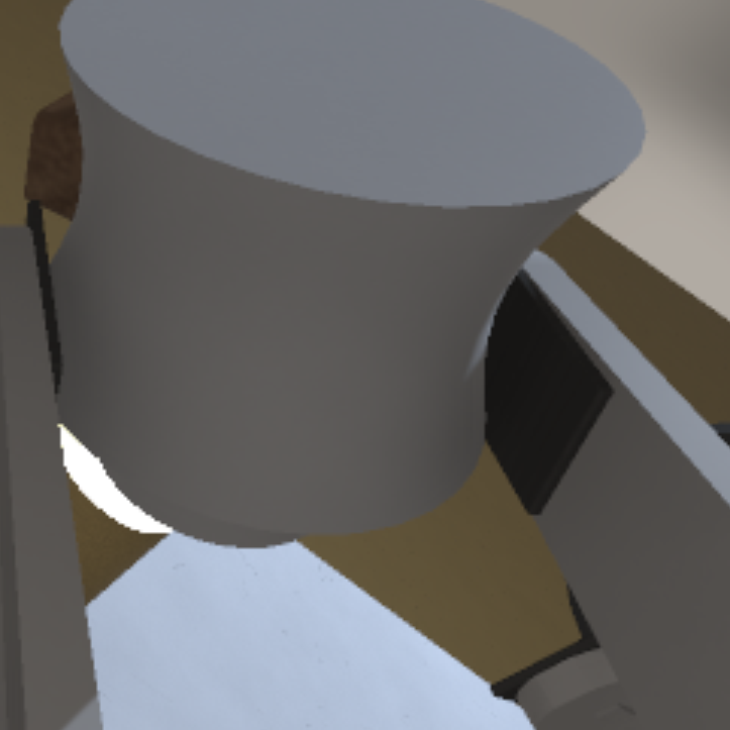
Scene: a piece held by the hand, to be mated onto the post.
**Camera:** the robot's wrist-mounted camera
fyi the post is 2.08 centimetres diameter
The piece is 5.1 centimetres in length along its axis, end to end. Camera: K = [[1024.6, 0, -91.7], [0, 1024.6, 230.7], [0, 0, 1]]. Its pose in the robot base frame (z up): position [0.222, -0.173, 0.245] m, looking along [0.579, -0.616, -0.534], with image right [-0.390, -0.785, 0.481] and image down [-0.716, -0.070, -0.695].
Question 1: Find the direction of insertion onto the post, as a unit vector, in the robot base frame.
[0.00, 0.00, -1.00]
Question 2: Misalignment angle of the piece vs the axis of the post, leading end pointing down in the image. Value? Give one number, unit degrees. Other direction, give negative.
+21
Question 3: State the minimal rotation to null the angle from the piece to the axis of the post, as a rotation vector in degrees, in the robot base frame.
[23, -14, 0]
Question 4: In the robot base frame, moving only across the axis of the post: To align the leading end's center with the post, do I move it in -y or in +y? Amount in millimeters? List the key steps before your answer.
Move down in the image ≈ -6.4 mm, along [-0.93, -0.37, 0.00]
Move away from the camera ≈ 3.8 mm, along [0.37, -0.93, 0.00]
y: -6.4 × -0.37 + 3.8 × -0.93 = -1.2 mm
Answer: -y, 1.2 mm
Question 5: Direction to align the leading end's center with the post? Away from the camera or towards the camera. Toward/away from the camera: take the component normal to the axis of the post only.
Away
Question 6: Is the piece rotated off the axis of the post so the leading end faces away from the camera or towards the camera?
Away
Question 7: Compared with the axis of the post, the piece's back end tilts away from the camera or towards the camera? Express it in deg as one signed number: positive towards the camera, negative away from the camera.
+17
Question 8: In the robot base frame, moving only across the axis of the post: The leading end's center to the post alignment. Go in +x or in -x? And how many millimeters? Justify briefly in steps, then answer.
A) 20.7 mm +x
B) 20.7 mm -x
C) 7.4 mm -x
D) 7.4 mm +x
Move down in the image ≈ -6.4 mm, along [-0.93, -0.37, 0.00]
Move away from the camera ≈ 3.8 mm, along [0.37, -0.93, 0.00]
x: -6.4 × -0.93 + 3.8 × 0.37 = 7.4 mm
Answer: D
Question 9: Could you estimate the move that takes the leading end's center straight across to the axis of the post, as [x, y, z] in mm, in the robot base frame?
[7.3, -1.2, 0.0]
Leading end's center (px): x=214, y=449
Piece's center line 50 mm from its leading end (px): x=330, y=63
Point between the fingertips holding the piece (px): x=239, y=269
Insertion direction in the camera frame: [-0.48, 0.69, 0.53]
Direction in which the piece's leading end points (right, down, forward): [-0.04, 0.81, 0.58]
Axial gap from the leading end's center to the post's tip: 13.4 mm
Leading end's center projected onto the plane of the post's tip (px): x=145, y=512
